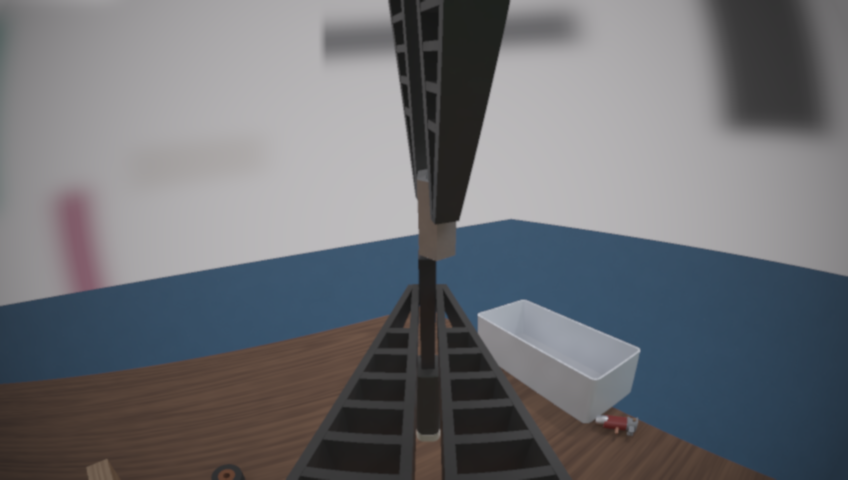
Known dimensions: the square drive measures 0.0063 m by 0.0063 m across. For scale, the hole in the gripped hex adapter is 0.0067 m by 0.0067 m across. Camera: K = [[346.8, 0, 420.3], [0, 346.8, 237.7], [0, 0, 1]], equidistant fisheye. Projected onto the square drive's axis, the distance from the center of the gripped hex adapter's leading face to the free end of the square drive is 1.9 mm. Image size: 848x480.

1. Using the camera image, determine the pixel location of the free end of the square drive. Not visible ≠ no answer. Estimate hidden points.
(427, 252)

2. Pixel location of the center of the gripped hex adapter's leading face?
(437, 249)

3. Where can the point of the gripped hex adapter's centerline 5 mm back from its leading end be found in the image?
(437, 237)

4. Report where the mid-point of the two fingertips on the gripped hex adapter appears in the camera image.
(435, 208)

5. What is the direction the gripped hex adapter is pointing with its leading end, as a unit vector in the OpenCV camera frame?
[0.02, 0.85, 0.53]

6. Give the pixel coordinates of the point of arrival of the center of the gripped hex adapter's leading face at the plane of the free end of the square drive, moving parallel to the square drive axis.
(437, 254)

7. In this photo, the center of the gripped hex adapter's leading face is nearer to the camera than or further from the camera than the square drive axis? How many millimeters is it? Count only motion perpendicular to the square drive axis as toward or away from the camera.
nearer, 1.2 mm

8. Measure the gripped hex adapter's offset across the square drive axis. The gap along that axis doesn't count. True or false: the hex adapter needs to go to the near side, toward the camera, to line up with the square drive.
False

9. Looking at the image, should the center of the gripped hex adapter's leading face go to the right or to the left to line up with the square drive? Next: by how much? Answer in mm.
left, 3.5 mm

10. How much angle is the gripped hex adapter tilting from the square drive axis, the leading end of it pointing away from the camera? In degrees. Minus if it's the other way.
1

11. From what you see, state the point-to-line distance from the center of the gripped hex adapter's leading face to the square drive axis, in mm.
3.7 mm
